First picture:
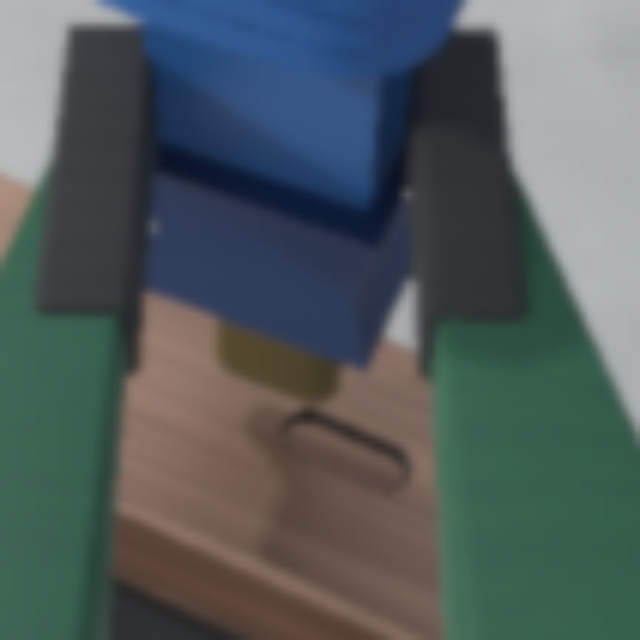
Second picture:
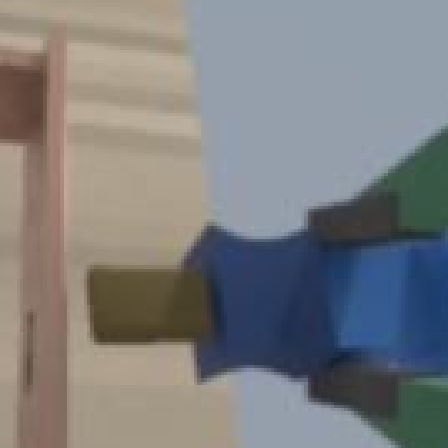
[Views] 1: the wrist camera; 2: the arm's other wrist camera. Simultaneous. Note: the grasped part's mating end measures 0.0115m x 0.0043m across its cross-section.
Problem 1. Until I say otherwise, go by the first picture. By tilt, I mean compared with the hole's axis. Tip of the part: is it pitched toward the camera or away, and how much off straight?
Toward, 2°
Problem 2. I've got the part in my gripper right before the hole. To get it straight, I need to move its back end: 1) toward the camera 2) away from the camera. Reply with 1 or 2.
1
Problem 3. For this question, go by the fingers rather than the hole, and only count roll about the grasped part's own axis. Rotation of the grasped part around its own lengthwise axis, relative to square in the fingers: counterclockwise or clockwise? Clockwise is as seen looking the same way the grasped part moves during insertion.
clockwise
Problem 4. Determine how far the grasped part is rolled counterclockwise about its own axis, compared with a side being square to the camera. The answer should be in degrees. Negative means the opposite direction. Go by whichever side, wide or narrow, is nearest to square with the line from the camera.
-23
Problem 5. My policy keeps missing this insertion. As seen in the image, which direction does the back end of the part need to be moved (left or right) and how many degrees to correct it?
Right, 5 degrees
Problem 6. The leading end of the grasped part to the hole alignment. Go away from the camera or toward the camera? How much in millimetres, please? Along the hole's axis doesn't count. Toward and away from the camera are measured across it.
3.1 mm toward
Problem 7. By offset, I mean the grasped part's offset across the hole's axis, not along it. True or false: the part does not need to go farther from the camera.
True
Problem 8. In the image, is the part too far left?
Yes
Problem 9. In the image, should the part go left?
No
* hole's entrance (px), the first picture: (346, 449)
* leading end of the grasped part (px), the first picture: (278, 371)
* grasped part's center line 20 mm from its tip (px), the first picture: (279, 237)
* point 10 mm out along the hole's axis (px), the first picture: (360, 397)
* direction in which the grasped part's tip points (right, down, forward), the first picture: [0.02, 0.62, 0.79]
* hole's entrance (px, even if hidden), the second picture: (50, 351)
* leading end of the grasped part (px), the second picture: (91, 305)
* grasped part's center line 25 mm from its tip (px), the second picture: (258, 305)
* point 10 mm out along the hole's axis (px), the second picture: (124, 356)
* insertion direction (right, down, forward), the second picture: [-0.97, -0.07, -0.21]
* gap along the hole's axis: 5.8 mm
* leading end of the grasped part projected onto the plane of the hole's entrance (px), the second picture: (49, 302)
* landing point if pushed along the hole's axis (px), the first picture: (273, 401)
